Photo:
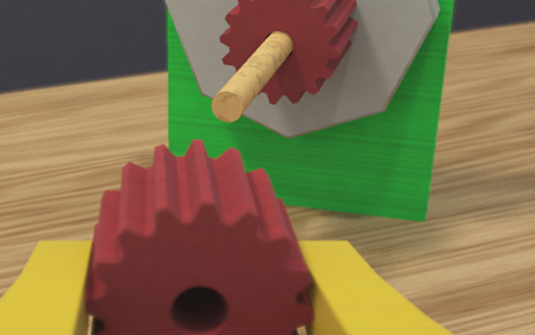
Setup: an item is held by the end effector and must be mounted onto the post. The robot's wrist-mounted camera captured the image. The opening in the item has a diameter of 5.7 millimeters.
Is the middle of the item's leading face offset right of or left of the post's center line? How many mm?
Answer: 8.2 mm right
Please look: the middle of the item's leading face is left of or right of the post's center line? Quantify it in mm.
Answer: 8.2 mm right
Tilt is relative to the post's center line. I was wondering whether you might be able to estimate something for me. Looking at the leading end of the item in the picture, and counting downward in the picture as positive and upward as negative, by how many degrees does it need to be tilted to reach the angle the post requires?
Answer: -5°
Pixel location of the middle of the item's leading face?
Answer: (190, 233)
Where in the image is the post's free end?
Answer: (227, 106)
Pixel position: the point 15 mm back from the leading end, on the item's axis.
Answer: (196, 284)
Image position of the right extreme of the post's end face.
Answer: (242, 108)
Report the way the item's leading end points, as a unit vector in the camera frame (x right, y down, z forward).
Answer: [0.00, -0.40, 0.92]
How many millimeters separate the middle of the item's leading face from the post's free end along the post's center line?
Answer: 46.3 mm
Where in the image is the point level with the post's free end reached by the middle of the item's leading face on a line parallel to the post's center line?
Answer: (278, 109)
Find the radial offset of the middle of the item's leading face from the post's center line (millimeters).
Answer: 8.2
